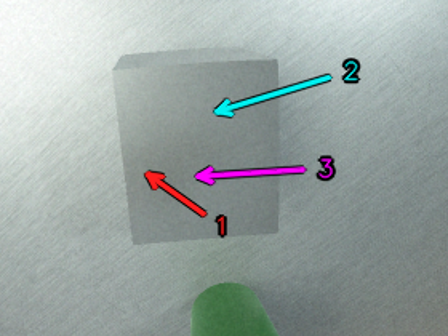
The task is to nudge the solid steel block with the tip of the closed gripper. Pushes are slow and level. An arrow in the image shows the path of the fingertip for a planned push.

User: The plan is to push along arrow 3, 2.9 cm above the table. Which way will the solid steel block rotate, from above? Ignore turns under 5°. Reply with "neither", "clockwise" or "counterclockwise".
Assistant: clockwise
